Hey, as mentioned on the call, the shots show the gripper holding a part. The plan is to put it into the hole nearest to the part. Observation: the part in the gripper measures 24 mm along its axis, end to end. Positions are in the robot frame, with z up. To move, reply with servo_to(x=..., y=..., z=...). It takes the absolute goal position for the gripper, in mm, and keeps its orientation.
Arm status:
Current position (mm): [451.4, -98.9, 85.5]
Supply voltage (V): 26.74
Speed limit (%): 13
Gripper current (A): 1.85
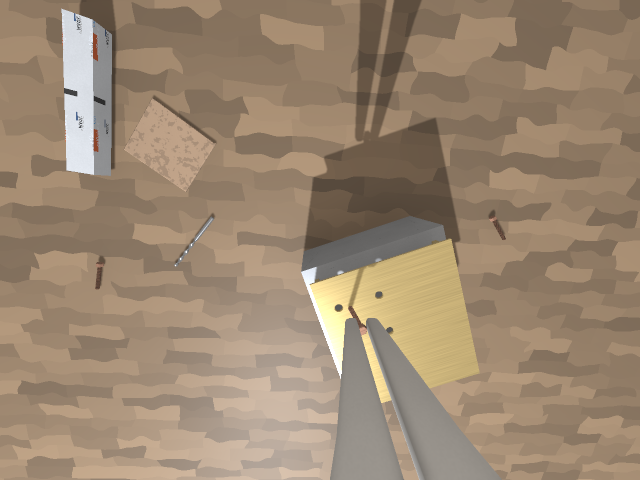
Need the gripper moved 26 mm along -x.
servo_to(x=425.4, y=-98.9, z=85.5)
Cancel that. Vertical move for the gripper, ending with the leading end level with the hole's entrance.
servo_to(x=451.4, y=-98.9, z=84.8)
